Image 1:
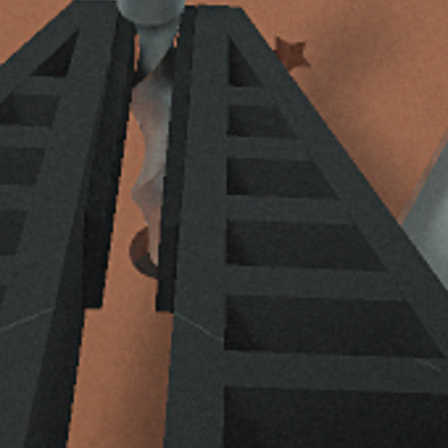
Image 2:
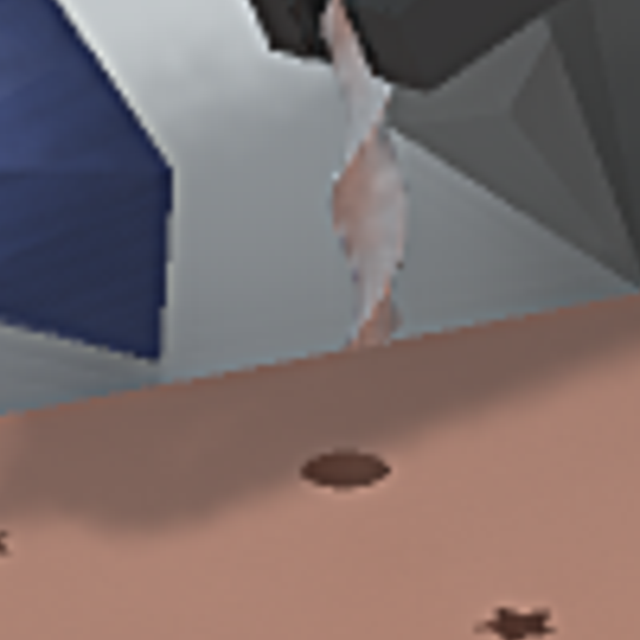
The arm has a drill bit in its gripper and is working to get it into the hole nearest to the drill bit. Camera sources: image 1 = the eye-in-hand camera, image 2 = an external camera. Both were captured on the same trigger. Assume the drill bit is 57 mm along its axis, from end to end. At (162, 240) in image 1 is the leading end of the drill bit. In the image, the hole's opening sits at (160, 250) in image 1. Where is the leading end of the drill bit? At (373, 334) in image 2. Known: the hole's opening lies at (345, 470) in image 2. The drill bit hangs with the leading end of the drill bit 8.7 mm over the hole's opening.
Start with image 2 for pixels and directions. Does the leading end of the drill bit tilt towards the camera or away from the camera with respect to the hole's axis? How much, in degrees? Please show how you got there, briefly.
Leading end at (373, 334)
10 mm back along its center line: (368, 204)
If it were straight, that would be at (371, 197)
The difference has a component of 6.0 px towards the camera
At about 5.62 px/mm, that's 6.0 / 5.62 = 1.1 mm
Its top leans asin(1.1 / 10) = 6° that way, so its leading end points away from the camera
=> 6° away
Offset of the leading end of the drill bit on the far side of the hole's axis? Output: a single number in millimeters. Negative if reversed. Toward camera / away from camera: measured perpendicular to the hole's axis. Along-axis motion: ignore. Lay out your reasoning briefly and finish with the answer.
Image 2: leading end at (373, 334), hole at (345, 470)
Image 1: leading end at (162, 240), hole at (160, 250)
Let g be the gap along the axis, d the offset away from image 2's camera, and s the offset to the right in image 2
s ≈ 2.1 mm
In image 2 it looks 9.2 mm out along the axis: 0.91 g + 0.42 d = 9.2
In image 1 it looks 0.9 mm out along the axis: 0.48 g - 0.7 d - 0.53 s = 0.9
Solving: g = 8.7 mm, d = 3.1 mm
=> 3.1
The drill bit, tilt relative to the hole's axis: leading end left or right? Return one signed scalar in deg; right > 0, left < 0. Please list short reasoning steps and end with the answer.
Leading end at (373, 334)
10 mm back along its center line: (368, 204)
If it were straight, that would be at (371, 197)
The difference has a component of 3.3 px left
At about 14.95 px/mm, that's 3.3 / 14.95 = 0.2 mm
Its top leans asin(0.2 / 10) = 1° that way, so its leading end points right
=> 1
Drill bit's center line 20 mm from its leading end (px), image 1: (156, 100)
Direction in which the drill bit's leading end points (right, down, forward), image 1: [-0.05, 0.73, 0.69]
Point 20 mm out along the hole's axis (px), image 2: (339, 197)
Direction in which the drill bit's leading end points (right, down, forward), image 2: [-0.02, 0.84, 0.54]
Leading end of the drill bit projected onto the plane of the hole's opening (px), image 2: (375, 450)
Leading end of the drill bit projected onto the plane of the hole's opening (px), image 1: (160, 286)
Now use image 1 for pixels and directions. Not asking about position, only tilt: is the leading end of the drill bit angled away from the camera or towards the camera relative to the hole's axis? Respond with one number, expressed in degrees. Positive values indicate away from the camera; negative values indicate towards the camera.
-6
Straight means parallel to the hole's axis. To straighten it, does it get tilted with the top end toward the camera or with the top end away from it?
Top toward
